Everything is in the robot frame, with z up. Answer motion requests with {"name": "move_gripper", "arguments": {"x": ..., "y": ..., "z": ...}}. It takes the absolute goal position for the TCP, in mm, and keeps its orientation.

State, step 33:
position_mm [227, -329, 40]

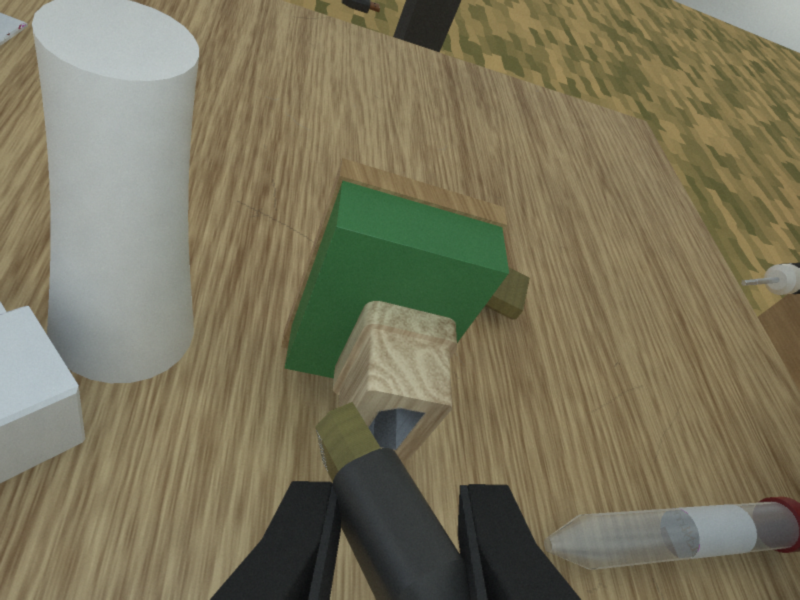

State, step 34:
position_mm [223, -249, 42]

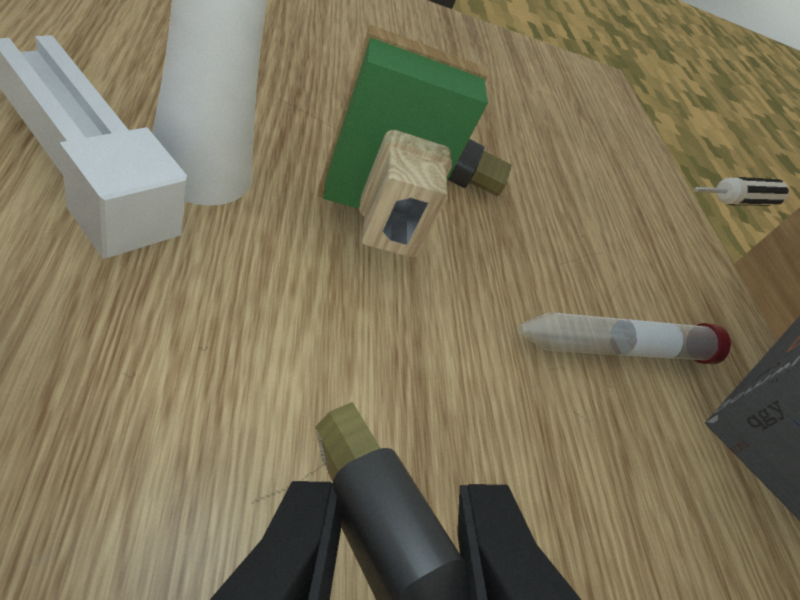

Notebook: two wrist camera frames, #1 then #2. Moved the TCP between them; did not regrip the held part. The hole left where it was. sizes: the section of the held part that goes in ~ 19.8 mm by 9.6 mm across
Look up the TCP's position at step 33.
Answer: [227, -329, 40]

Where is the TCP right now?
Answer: [223, -249, 42]
